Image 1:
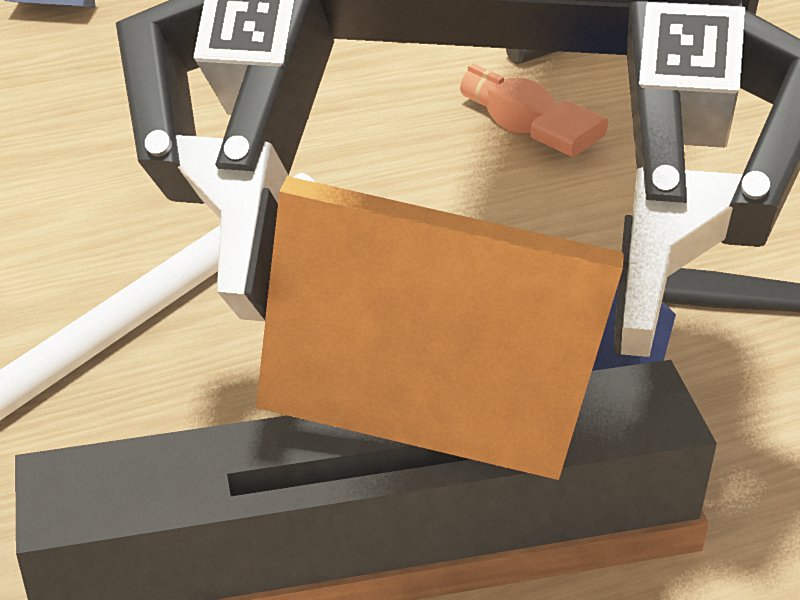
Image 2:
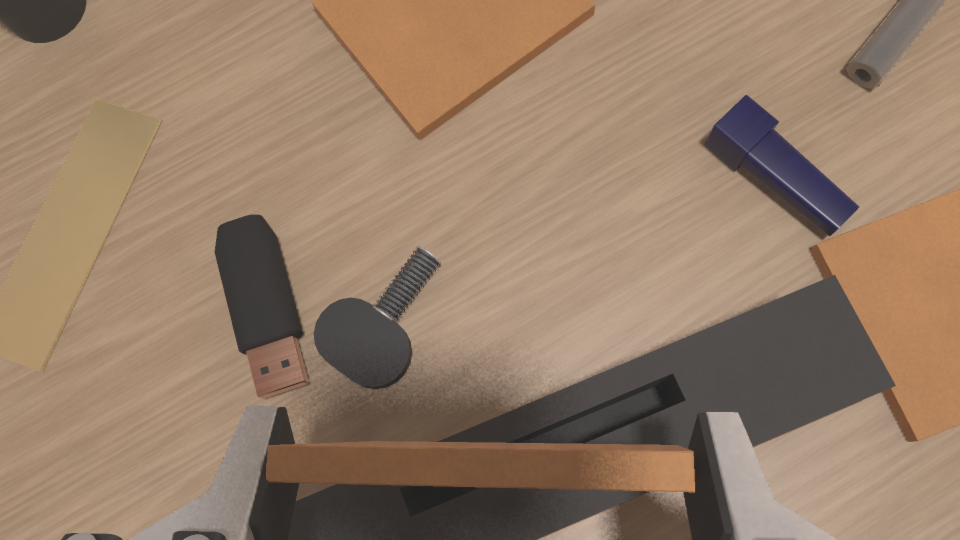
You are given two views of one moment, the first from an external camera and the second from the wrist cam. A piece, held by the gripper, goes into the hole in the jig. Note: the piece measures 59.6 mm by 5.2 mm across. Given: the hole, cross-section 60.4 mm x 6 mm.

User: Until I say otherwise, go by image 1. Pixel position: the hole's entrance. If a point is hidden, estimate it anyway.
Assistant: (383, 461)
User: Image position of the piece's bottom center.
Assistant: (408, 435)
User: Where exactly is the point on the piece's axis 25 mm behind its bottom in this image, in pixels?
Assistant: (428, 335)
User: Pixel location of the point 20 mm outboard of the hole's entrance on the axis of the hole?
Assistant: (384, 386)
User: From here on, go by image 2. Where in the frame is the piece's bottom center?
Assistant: (521, 456)
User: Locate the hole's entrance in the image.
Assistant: (543, 444)
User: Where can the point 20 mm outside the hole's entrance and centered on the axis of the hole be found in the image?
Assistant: (544, 438)
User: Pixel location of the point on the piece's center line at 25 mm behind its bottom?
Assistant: (500, 460)
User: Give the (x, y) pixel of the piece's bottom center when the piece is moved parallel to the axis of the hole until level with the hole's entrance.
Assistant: (521, 457)
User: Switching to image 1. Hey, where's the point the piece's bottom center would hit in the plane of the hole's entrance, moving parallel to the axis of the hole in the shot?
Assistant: (407, 454)
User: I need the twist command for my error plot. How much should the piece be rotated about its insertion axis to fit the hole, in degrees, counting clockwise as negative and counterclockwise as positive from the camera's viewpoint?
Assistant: 23°
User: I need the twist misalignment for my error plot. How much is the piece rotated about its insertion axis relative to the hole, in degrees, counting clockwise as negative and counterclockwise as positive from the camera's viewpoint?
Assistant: -23°
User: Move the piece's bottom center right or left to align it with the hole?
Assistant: left
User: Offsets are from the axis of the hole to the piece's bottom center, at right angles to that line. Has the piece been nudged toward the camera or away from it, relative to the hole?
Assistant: Away from it
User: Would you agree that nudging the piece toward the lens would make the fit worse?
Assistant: No
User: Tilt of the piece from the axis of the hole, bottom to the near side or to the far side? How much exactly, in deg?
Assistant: 2 degrees to the near side
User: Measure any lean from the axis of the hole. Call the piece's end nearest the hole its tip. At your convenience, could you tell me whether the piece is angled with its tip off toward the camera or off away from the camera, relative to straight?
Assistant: Toward
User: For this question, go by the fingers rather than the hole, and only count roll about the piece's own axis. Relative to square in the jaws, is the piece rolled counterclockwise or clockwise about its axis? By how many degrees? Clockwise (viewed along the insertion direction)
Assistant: 0 degrees
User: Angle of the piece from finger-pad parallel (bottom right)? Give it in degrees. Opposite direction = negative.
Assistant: -10
